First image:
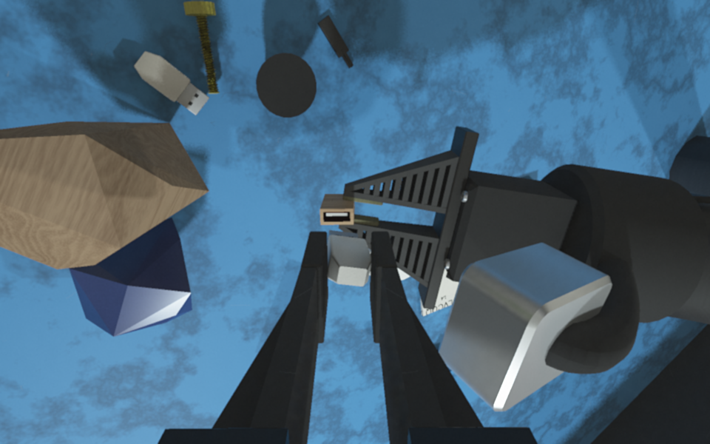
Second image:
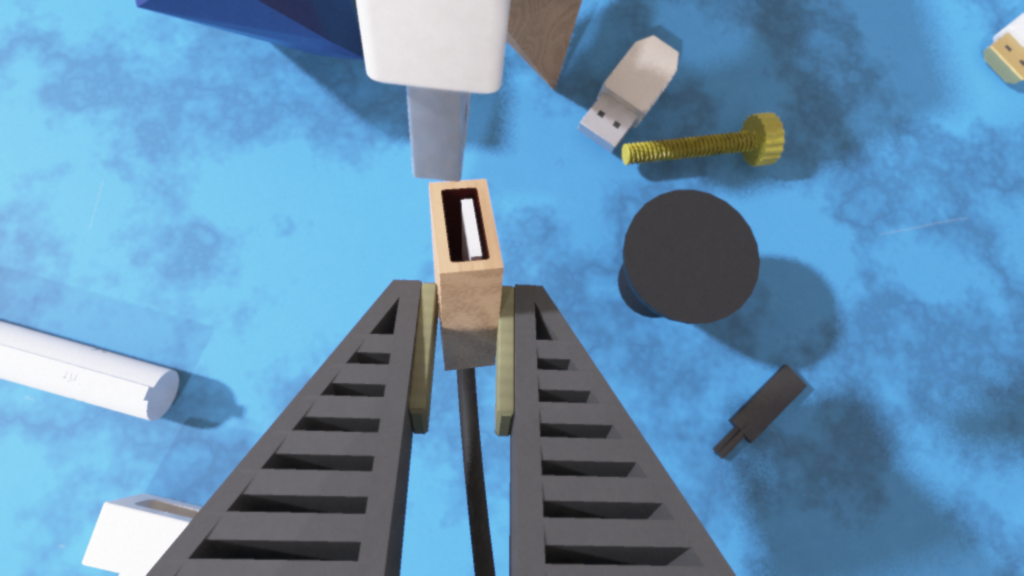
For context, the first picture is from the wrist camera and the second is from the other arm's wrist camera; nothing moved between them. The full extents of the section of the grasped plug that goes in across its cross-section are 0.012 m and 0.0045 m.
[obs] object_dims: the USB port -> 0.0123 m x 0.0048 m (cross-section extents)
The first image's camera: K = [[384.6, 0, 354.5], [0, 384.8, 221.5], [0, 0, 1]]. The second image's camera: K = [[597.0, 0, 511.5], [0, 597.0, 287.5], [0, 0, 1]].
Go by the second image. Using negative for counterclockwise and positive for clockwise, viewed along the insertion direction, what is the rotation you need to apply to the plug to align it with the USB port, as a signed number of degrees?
-12°

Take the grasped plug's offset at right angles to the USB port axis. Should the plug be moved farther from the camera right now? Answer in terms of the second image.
Yes

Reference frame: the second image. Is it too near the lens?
Yes

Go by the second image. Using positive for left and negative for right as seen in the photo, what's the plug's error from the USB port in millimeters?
+2.1 mm

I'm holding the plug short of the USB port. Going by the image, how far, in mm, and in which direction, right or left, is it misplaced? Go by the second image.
2.1 mm, left

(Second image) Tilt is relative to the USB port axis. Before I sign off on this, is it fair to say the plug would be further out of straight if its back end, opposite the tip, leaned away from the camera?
No

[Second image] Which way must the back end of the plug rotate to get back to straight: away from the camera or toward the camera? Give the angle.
Away from the camera, 8°

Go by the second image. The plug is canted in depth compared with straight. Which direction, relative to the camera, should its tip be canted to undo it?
Toward the camera

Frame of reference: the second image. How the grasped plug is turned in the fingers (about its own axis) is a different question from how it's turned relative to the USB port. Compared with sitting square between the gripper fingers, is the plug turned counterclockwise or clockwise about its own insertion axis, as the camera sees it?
Clockwise

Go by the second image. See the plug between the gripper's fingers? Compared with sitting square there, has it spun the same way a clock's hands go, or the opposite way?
It has spun the same way as a clock's hands, by 10°.

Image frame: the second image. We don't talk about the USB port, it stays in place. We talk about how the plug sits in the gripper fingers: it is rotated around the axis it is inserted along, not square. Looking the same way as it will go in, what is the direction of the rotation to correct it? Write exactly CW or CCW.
CCW
